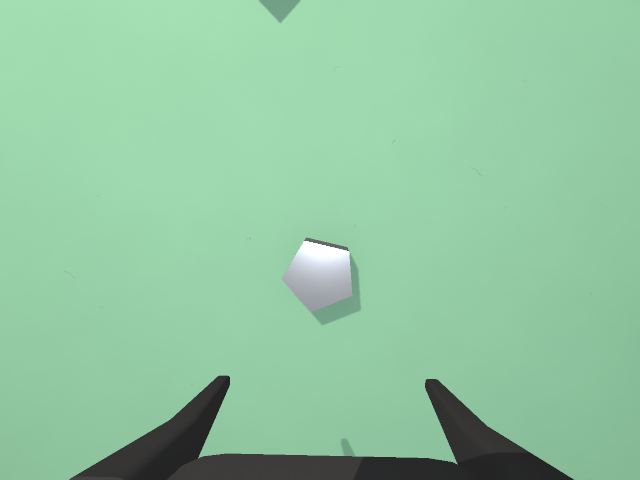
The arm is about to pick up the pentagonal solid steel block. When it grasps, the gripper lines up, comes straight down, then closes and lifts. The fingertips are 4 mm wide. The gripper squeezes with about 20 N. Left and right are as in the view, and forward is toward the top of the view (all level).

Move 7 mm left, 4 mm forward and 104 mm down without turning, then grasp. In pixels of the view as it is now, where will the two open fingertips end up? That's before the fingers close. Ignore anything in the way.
(267, 284) and (365, 285)

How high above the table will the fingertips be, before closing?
5 mm

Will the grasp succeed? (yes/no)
yes
